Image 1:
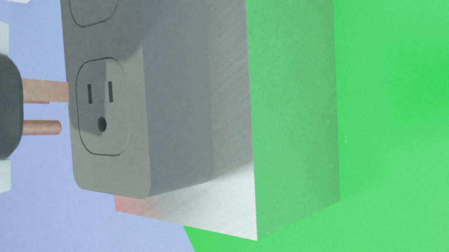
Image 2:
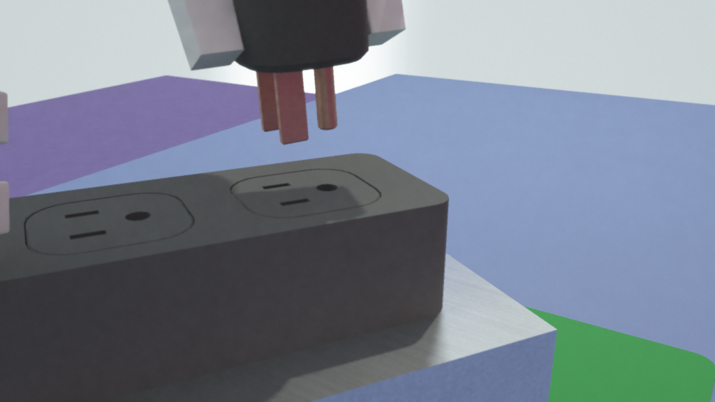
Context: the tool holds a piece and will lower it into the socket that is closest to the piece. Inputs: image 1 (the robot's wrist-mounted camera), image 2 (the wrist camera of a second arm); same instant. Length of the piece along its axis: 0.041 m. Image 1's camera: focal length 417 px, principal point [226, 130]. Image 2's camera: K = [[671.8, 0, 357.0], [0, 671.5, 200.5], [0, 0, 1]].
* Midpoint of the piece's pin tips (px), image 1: [58, 109]
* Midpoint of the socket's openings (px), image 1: [100, 107]
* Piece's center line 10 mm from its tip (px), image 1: [27, 108]
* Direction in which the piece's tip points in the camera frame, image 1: [0.64, -0.01, 0.77]
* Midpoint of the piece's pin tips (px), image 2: [305, 132]
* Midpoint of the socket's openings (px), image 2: [305, 190]
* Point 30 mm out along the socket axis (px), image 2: [302, 68]
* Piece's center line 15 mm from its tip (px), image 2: [299, 68]
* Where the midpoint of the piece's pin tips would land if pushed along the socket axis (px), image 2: [306, 192]
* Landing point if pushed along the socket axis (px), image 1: [99, 107]

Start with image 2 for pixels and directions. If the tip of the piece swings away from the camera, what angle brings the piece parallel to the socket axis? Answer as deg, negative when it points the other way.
-1

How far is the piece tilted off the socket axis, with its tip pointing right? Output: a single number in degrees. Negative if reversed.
4

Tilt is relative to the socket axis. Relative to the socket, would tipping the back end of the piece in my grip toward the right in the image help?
Yes

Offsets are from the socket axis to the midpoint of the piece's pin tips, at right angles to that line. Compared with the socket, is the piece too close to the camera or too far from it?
Too close

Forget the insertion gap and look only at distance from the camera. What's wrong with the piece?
Too close to the camera.
